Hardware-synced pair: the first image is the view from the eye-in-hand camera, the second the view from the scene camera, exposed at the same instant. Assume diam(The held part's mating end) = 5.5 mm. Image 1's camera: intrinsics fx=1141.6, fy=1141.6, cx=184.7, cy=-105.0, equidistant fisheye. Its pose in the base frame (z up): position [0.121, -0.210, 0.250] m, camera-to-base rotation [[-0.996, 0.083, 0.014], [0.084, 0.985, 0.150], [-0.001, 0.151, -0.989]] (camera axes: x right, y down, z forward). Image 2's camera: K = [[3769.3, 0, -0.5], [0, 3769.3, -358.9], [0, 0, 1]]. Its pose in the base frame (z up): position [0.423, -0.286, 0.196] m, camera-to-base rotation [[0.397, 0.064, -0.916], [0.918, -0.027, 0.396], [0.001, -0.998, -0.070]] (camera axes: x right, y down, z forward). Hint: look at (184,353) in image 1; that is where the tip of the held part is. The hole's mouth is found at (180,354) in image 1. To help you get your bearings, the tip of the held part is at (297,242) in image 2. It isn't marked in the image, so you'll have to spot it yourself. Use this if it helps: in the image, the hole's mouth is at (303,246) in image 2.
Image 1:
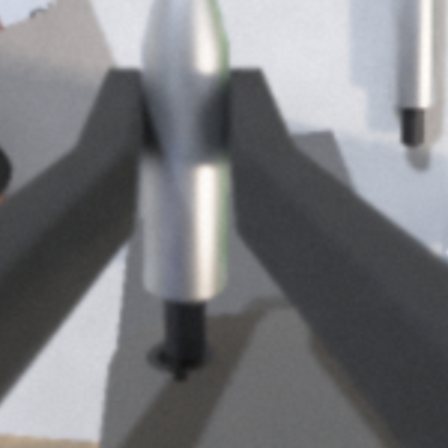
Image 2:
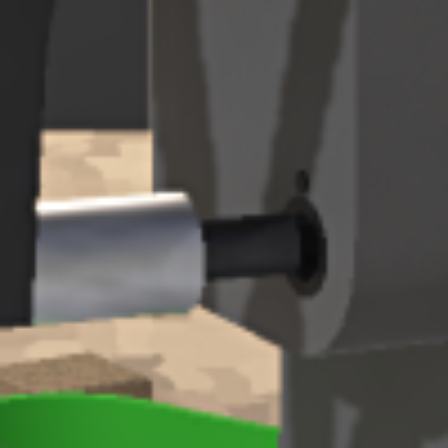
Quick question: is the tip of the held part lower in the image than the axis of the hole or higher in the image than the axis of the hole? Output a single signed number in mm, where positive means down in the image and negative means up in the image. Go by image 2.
0
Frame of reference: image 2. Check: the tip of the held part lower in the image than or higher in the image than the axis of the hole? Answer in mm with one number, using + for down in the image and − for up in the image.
0
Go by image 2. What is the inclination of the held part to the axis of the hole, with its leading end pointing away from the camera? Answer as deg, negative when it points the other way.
-5
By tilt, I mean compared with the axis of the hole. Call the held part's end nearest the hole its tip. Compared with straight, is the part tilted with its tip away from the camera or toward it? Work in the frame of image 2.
It's tilted with its tip toward the camera.
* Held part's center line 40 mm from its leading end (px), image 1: (185,66)
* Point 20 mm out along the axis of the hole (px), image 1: (166,220)
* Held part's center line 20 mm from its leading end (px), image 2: (86,260)
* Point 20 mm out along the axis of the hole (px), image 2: (100,267)
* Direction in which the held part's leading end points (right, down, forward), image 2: [0.95, -0.03, 0.32]
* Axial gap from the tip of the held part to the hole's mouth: 0 mm
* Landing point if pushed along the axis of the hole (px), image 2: (300,242)
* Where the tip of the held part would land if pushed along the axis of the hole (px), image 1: (184,355)
